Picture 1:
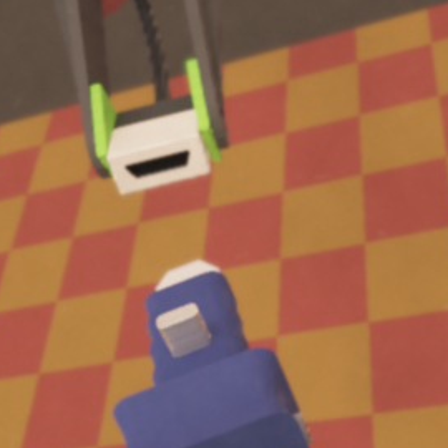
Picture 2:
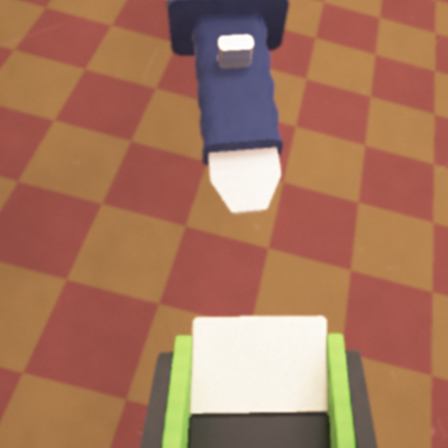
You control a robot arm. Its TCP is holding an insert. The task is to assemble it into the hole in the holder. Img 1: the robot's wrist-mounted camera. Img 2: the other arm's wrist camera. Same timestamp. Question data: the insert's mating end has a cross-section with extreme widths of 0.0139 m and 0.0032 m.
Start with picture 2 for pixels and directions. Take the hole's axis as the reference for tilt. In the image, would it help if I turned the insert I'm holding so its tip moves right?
No
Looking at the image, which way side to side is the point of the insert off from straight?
Right
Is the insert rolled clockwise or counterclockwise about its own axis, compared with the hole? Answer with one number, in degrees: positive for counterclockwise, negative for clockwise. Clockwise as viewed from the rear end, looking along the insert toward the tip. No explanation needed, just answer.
4
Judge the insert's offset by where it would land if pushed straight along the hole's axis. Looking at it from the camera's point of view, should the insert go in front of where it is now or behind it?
front
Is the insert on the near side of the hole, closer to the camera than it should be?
No
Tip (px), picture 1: [184, 269]
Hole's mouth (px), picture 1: [159, 165]
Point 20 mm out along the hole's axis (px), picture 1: [155, 212]
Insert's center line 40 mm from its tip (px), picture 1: [211, 406]
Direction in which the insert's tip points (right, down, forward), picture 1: [-0.22, -0.51, 0.83]
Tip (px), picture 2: [249, 211]
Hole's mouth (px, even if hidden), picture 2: [259, 321]
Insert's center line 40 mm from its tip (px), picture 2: [229, 39]
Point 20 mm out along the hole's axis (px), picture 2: [260, 203]
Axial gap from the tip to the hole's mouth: 23 mm
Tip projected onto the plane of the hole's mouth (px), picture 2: [247, 333]
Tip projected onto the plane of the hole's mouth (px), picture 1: [185, 211]
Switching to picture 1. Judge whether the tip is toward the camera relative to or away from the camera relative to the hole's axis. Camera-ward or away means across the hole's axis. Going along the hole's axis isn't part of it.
Away
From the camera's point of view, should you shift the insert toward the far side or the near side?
The near side
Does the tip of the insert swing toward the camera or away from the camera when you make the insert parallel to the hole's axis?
Toward
